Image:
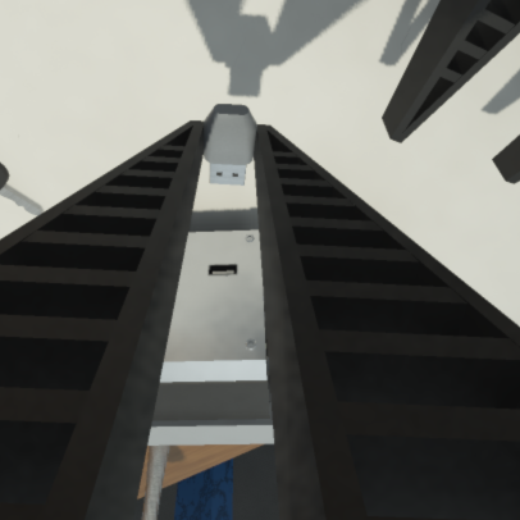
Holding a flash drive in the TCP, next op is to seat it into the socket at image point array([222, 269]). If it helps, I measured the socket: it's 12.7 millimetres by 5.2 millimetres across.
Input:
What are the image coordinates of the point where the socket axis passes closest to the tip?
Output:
(207, 162)

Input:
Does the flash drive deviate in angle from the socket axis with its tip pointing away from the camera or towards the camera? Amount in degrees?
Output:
10° away

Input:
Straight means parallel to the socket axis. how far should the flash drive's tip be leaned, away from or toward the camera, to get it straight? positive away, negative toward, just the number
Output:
-10°

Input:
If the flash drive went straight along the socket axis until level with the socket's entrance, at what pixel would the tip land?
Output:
(238, 288)

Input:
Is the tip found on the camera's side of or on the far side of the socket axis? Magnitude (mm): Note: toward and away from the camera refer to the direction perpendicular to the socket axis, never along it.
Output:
10.9 mm to the camera's side

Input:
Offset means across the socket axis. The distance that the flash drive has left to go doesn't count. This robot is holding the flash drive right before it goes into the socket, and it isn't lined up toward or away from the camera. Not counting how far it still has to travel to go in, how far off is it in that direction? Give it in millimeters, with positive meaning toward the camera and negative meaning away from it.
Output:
+10.9 mm

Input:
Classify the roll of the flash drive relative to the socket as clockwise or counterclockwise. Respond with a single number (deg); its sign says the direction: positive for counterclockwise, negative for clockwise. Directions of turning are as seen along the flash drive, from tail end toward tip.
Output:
-1

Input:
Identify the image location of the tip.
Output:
(227, 179)

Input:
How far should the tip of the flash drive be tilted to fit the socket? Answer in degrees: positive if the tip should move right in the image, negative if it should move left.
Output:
+6°
